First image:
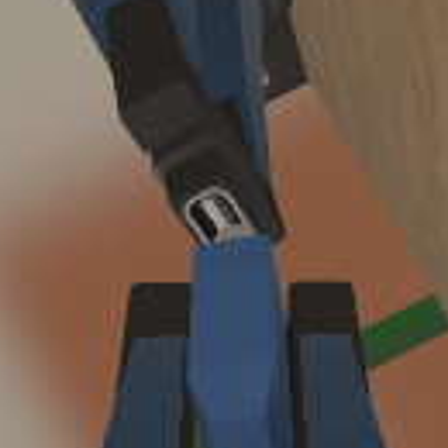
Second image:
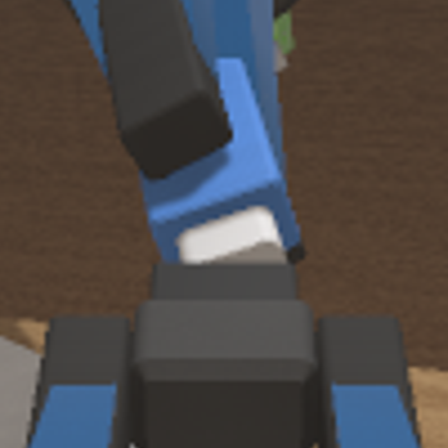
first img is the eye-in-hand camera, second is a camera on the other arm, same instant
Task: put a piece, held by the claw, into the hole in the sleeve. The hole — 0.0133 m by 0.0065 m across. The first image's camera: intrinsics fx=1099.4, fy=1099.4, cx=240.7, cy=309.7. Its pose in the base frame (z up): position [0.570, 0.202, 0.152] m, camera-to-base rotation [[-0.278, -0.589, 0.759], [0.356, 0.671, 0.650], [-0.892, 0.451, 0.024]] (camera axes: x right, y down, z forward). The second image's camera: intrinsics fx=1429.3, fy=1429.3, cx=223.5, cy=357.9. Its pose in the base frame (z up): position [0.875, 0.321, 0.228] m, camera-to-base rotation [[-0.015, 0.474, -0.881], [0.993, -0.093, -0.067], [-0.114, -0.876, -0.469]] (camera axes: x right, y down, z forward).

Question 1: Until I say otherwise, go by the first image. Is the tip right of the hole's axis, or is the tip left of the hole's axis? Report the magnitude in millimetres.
Right, 1.8 mm
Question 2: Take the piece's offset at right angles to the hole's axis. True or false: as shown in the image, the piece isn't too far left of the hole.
True
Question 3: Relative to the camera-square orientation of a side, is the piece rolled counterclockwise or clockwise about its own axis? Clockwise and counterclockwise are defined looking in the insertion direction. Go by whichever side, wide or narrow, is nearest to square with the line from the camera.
Counterclockwise
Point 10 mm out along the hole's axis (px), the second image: (224, 255)
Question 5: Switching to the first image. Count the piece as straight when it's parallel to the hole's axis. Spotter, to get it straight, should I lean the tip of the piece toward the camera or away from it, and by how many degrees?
Toward the camera, 7°
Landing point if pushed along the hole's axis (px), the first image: (232, 227)
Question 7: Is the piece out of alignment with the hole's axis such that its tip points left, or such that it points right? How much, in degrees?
Right, 8 deg
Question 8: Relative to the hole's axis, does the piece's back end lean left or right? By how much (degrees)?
Left, 8 deg
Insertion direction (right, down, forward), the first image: [-0.16, -0.64, 0.75]
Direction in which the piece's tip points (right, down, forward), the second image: [0.15, 0.65, -0.75]
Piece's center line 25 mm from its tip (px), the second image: (208, 164)
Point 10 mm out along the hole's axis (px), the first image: (230, 262)
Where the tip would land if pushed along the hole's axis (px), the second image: (236, 307)
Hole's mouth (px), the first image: (221, 225)
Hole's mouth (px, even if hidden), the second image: (224, 298)
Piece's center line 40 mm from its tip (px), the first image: (242, 423)
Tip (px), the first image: (240, 258)
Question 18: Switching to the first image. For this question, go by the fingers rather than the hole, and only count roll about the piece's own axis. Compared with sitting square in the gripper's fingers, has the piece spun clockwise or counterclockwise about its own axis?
Counterclockwise
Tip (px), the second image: (236, 271)
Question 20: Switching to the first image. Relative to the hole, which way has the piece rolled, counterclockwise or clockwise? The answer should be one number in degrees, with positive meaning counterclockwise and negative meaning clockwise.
-18
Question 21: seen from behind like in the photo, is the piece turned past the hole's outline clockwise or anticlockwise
clockwise
